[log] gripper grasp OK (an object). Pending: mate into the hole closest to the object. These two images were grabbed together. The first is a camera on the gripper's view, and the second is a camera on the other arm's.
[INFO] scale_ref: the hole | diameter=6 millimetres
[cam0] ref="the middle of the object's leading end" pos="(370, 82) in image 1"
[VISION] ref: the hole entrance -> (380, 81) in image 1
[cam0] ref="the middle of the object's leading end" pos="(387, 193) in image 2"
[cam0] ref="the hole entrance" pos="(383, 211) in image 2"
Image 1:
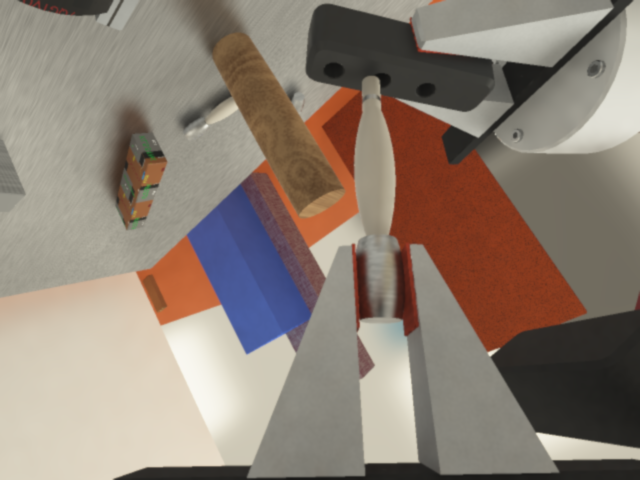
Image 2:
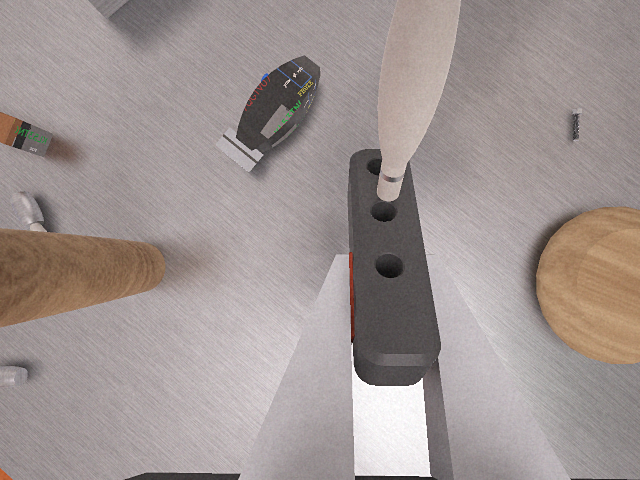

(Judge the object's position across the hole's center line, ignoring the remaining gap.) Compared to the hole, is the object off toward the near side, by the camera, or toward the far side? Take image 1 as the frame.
Toward the near side, 2.2 mm.
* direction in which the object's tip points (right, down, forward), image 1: [0.01, -0.94, 0.35]
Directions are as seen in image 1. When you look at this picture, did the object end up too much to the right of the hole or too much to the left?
left
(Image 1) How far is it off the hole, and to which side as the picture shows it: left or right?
3.1 mm to the left
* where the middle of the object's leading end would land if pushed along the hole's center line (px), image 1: (370, 76)
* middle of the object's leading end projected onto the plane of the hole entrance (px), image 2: (386, 199)
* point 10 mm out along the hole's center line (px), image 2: (389, 181)
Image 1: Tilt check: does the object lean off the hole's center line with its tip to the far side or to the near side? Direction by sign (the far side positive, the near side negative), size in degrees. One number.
0
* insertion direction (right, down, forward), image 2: [0.01, 0.57, 0.82]
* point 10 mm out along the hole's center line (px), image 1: (381, 107)
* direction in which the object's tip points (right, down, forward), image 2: [0.01, 0.54, 0.84]
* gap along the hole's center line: 2.2 mm
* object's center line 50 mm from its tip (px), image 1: (377, 237)
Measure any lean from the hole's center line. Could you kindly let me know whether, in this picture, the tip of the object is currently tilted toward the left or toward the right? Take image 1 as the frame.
The tip is tilted toward the left.
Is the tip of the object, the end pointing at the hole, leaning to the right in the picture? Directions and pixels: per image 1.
No
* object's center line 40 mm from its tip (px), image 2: (425, 19)
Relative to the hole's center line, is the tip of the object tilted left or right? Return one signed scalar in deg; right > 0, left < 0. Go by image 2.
-1
